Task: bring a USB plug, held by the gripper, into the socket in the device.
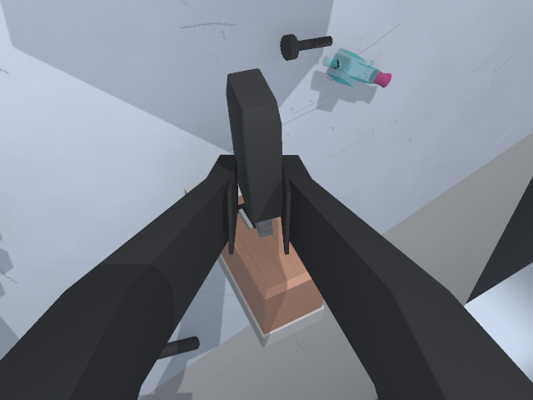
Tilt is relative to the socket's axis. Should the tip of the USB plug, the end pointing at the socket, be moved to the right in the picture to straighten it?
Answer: No

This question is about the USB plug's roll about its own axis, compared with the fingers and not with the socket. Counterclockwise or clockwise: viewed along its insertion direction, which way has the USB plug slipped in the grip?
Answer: It has slipped counterclockwise in the grip.

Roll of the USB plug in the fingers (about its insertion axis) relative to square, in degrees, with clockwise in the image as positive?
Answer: -16°

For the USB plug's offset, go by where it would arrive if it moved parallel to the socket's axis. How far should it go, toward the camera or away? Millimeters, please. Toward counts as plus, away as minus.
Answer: -8.4 mm

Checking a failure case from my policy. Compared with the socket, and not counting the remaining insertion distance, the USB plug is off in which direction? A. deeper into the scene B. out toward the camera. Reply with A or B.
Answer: B

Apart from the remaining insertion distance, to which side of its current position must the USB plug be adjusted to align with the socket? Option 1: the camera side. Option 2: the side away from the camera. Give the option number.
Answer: 2

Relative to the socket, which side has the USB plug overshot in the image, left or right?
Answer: Right

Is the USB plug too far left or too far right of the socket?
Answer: right

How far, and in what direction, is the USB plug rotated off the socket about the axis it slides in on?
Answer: 11 degrees clockwise

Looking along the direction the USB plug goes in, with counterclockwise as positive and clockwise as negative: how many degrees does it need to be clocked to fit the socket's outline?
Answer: 11°

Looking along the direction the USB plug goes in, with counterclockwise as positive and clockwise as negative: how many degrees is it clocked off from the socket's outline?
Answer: -11°
